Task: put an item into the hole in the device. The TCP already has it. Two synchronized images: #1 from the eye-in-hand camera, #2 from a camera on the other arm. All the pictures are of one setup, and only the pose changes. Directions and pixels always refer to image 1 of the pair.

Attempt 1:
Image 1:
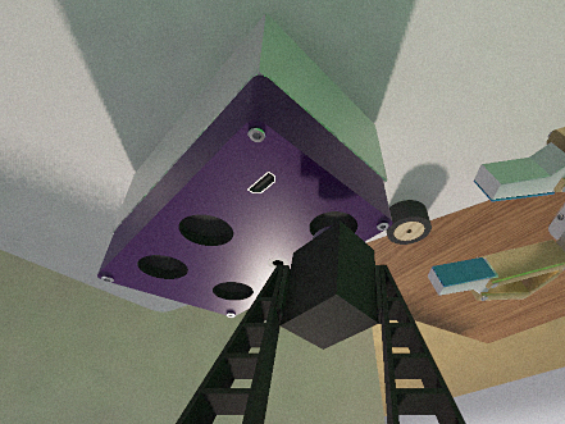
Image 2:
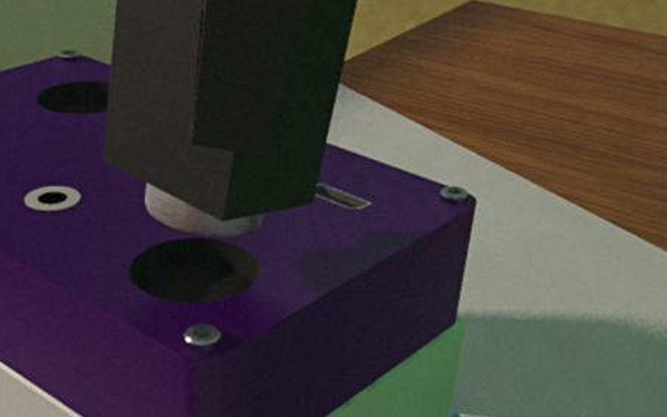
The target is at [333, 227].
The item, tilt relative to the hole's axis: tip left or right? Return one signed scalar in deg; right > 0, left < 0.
6
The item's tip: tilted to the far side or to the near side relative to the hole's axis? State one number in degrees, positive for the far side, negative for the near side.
11
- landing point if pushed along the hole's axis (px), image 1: [332, 225]
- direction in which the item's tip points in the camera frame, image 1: [0.00, -0.69, 0.72]

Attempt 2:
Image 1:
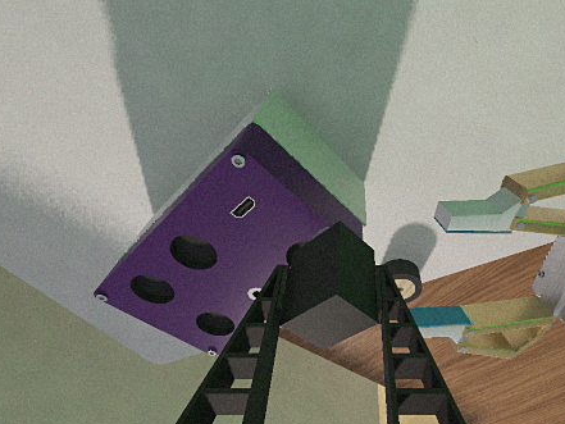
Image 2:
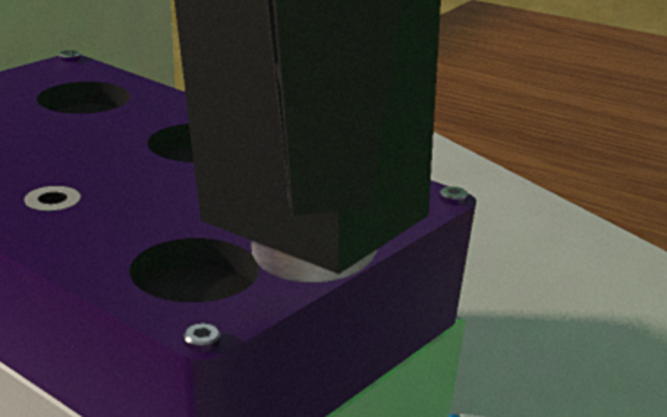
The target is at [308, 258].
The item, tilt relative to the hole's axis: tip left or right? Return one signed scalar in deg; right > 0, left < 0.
0
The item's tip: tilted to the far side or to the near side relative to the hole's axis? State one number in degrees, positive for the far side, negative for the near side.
-4
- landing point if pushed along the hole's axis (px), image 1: [335, 228]
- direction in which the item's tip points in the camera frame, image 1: [0.00, -0.69, 0.72]
